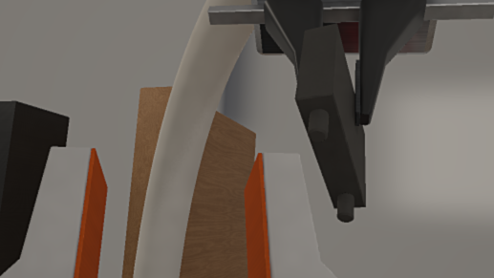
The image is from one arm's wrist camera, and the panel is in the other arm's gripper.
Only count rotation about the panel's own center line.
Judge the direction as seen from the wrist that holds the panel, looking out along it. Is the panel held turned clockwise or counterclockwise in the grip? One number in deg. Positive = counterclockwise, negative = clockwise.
-13.4

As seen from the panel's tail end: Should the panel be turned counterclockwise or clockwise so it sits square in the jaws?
counterclockwise

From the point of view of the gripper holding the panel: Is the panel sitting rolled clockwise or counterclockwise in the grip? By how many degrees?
clockwise, 13.4°

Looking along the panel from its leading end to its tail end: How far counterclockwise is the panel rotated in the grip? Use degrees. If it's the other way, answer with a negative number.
13.4
